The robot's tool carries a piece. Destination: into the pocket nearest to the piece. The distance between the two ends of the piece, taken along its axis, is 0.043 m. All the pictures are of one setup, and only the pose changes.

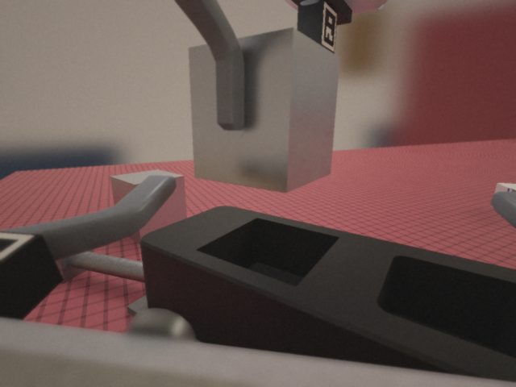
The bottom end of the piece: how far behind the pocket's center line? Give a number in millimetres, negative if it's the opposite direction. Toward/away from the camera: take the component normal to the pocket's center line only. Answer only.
+2

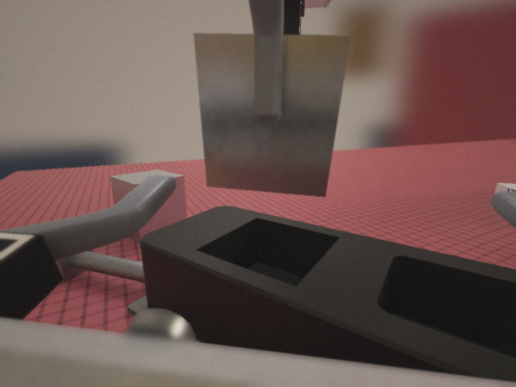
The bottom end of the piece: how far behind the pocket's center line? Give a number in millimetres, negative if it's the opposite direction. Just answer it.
+1

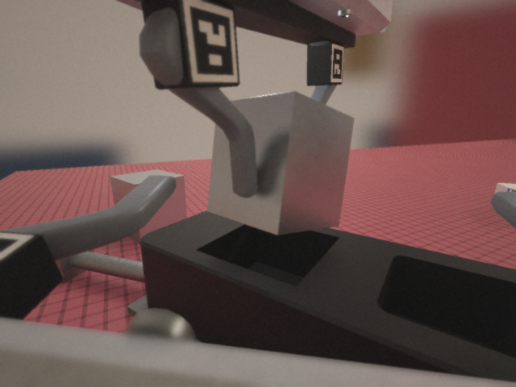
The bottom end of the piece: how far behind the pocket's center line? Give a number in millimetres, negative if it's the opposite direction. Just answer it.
+2

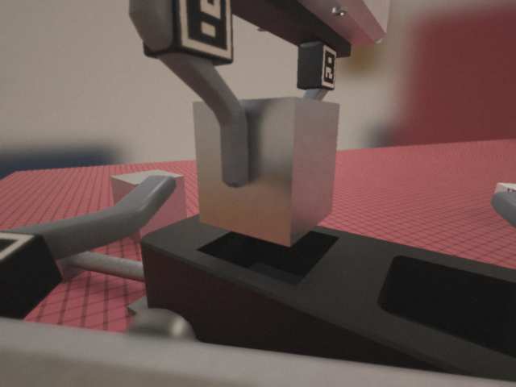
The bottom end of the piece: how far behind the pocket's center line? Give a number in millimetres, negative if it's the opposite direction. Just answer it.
+1

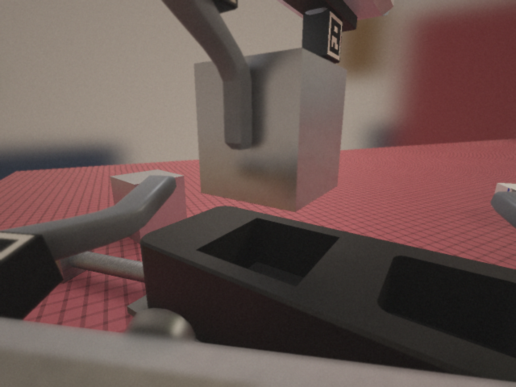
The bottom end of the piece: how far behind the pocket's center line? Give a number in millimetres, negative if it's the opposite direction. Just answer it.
0

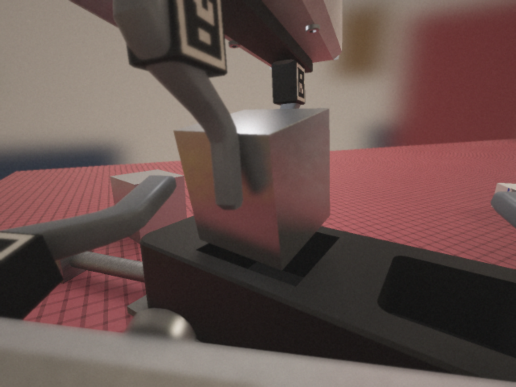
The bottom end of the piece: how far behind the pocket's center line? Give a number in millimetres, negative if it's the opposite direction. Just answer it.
+1

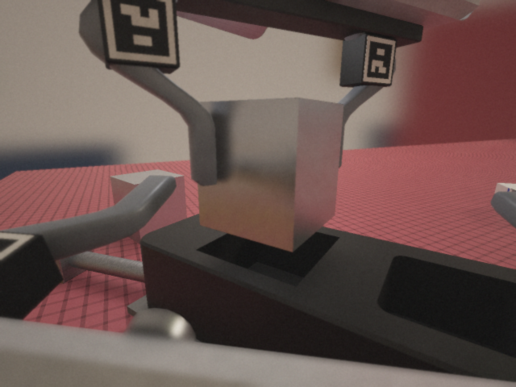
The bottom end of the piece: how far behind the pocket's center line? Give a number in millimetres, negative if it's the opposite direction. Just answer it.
-2

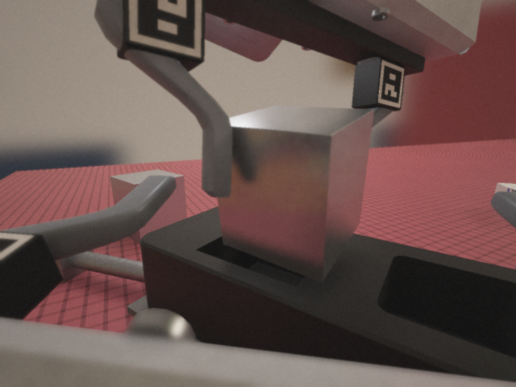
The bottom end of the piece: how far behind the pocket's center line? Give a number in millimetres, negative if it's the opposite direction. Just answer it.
-5
